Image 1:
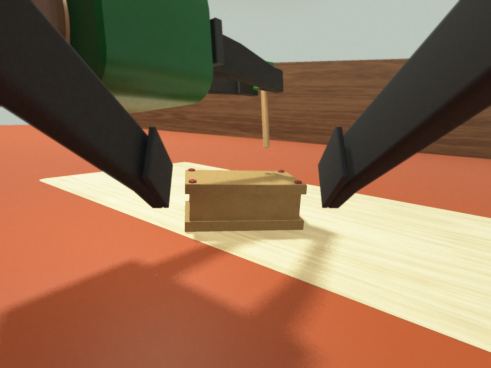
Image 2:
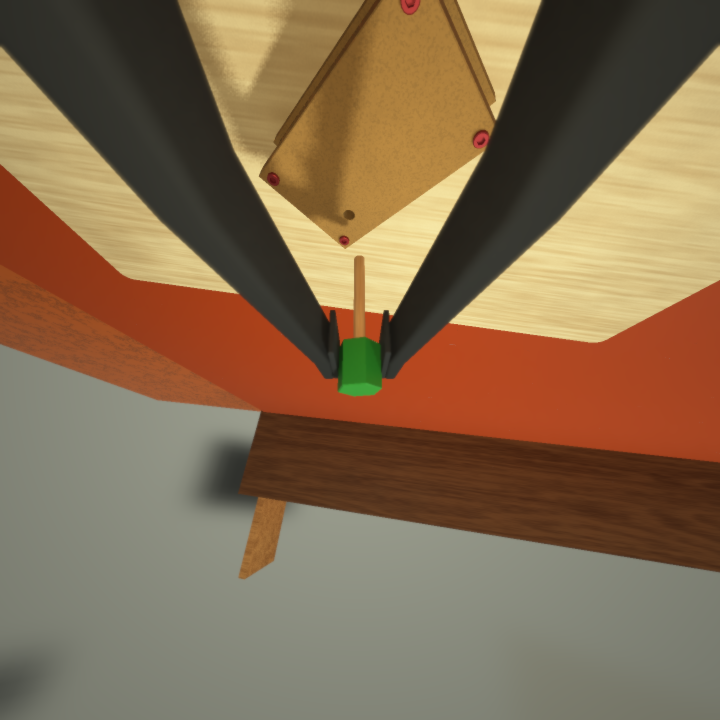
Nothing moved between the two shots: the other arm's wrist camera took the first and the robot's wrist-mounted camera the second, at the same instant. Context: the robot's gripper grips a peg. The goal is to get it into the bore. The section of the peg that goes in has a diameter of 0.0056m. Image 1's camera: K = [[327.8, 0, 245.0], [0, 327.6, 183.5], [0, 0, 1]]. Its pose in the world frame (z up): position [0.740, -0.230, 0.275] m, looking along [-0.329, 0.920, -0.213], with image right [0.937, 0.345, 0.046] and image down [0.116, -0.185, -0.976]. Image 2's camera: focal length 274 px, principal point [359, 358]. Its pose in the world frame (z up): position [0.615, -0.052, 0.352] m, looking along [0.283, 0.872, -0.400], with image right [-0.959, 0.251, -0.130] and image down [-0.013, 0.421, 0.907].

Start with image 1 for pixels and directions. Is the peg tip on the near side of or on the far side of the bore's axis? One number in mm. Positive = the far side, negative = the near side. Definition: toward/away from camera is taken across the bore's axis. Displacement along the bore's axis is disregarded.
11.1
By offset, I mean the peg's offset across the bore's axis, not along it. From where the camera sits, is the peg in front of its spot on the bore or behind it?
behind
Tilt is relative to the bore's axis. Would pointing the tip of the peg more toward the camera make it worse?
Yes
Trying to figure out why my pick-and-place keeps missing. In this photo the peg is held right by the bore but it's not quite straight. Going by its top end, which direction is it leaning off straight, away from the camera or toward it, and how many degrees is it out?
Away from the camera, 5°
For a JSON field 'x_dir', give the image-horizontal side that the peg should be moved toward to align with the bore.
right
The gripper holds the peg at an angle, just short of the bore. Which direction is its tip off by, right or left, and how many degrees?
Right, 6 degrees
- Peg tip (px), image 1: [266, 147]
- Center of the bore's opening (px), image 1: [268, 173]
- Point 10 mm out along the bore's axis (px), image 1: [269, 162]
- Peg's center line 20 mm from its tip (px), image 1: [265, 125]
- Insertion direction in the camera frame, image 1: [-0.05, 0.98, 0.21]
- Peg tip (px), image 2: [359, 258]
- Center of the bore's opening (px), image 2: [349, 215]
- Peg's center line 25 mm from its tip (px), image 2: [359, 297]
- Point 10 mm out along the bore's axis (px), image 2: [346, 228]
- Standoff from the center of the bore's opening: 21.7 mm
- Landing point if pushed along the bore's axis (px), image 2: [364, 229]
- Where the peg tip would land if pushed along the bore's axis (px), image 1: [265, 171]
